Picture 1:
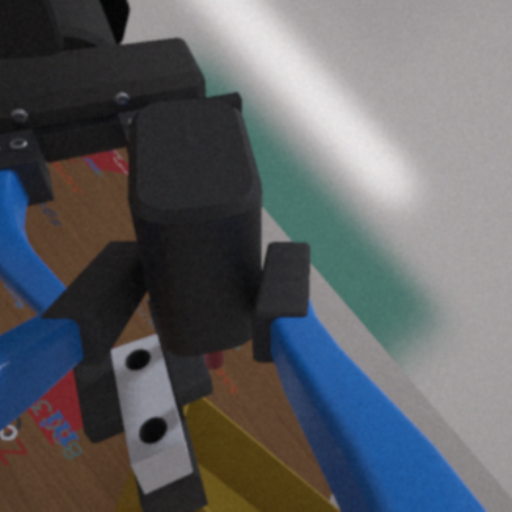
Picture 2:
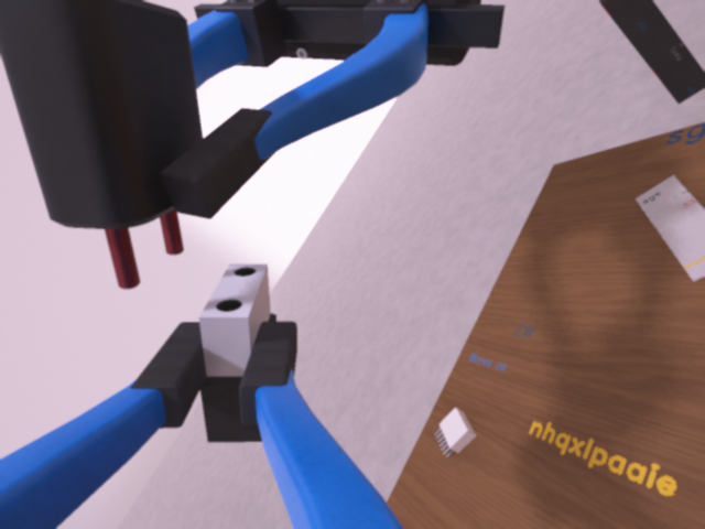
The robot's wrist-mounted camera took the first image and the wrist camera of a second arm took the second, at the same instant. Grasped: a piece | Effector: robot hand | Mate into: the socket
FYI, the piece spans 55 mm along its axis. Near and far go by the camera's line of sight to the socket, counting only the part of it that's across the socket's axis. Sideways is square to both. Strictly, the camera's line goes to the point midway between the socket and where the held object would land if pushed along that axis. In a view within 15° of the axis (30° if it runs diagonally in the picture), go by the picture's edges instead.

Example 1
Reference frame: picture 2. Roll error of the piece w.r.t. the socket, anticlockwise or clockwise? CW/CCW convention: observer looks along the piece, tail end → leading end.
Clockwise
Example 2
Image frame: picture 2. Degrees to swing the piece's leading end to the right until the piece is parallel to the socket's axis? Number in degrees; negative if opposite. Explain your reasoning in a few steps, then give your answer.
Leading end at [154, 267]
50 mm back along its center line: [105, 30]
If it were straight, that would be at [113, 30]
The difference has a component of 8.4 px to the left
At about 5.94 px/mm, that's 8.4 / 5.94 = 1.4 mm
Its tail end leans asin(1.4 / 50) = 2° that way, so its leading end points to the right
Answer: -2
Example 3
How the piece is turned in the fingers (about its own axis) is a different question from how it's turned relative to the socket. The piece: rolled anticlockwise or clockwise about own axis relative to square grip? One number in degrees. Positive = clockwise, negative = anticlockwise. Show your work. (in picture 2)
Across its leading end, its midline runs from [146, 267] to [162, 268]
Square in the fingers, that would run from [148, 266] to [161, 269]
So it's rolled about 15° anticlockwise
Answer: -15
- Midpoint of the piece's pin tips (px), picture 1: [210, 328]
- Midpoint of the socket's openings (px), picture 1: [145, 393]
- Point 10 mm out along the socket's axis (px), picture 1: [137, 370]
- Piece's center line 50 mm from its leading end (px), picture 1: [194, 167]
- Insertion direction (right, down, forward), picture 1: [-0.09, 0.76, 0.64]
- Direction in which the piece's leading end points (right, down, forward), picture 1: [-0.12, 0.77, 0.63]
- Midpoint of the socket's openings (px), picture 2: [237, 287]
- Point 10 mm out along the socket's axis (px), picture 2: [234, 251]
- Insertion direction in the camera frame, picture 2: [-0.03, 0.92, 0.39]
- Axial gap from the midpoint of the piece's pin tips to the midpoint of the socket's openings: 7.9 mm
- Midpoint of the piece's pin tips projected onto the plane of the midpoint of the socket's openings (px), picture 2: [159, 297]
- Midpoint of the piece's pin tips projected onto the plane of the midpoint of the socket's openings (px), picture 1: [213, 346]
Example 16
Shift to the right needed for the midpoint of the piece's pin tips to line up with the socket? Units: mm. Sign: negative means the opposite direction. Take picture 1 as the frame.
-17.6
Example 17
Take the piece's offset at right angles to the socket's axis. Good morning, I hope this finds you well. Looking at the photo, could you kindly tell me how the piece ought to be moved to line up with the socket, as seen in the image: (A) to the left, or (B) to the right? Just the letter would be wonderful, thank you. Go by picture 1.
A
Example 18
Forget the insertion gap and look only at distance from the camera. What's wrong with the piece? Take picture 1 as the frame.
Too far from the camera.
